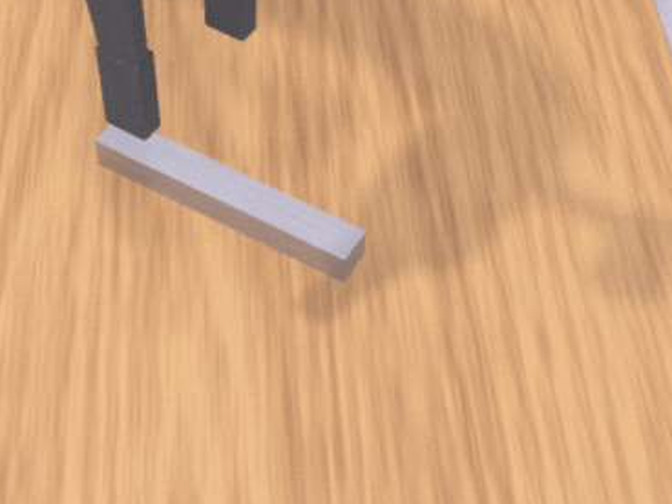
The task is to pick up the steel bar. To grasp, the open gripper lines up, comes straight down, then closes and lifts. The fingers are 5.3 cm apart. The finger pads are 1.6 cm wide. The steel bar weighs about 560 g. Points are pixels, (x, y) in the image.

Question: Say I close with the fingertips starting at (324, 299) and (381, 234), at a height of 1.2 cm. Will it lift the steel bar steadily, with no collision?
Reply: No.
